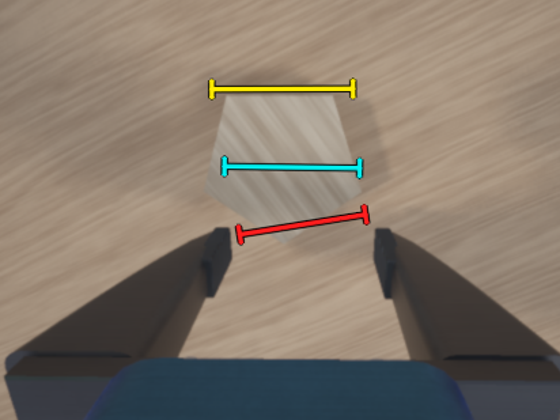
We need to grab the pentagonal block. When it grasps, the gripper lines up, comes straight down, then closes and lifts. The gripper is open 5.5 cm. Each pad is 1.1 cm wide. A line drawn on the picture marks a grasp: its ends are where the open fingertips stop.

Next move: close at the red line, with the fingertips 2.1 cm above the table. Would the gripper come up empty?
Yes.
